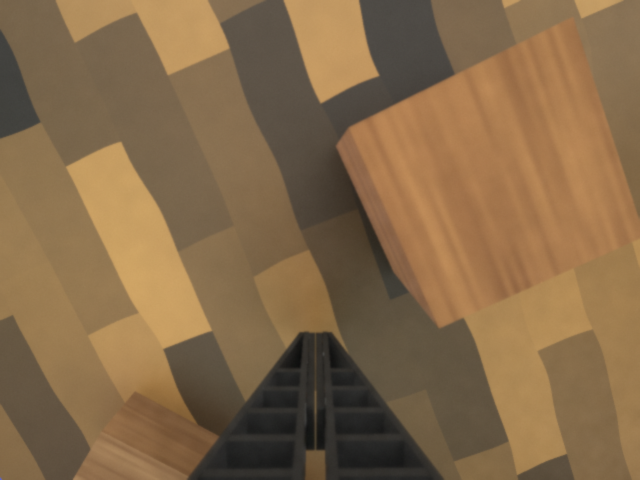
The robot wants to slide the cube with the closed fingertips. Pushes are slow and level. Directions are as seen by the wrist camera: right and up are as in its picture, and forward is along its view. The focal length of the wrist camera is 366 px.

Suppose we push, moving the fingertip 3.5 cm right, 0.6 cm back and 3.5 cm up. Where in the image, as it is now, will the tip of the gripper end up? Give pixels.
(422, 247)

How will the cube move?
It slides, and turns counterclockwise by about 20° (seen from above).

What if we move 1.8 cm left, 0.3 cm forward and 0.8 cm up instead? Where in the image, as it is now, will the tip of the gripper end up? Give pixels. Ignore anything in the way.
(264, 321)
